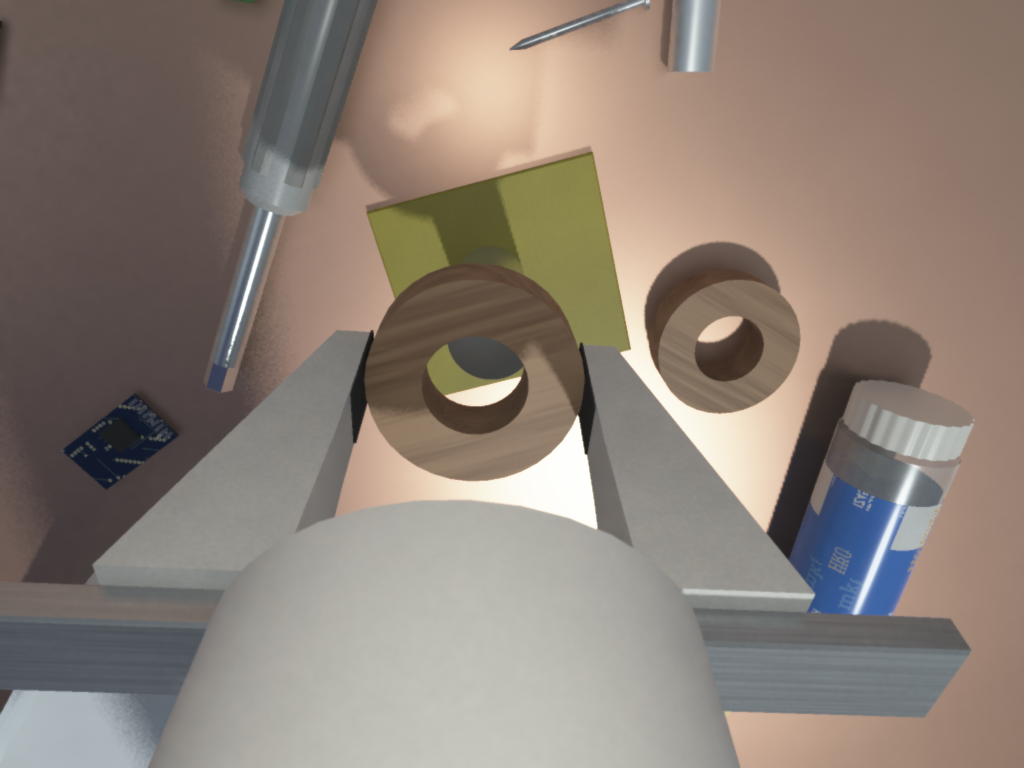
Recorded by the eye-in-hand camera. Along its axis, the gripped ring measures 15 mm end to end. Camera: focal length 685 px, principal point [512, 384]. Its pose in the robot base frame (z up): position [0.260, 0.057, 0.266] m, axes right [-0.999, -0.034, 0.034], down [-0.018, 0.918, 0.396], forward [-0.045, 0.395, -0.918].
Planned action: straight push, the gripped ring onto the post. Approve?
No. Shift the gripped ring 3.7 mm right and 1.0 mm closer to the camera. Then push it straight on.

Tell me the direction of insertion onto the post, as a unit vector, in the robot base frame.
[0.00, 0.00, -1.00]

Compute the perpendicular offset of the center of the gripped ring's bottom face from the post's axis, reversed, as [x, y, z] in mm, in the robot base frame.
[-3.7, -1.1, 0.0]

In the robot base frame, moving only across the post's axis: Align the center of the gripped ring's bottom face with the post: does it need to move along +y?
no

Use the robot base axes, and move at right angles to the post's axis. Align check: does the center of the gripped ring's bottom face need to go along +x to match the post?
no
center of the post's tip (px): [491, 338]
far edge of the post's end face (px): [490, 379]
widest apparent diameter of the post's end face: 89 px
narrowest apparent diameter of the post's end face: 83 px
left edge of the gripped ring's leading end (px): [374, 361]
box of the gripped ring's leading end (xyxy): [374, 263, 575, 449]
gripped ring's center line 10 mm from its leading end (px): [475, 378]
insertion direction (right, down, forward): [-0.03, -0.40, 0.92]
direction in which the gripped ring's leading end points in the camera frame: [-0.05, -0.40, 0.92]
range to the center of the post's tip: 17.0 cm
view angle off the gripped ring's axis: 21.5°
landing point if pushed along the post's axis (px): [476, 342]
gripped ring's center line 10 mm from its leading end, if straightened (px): [475, 378]
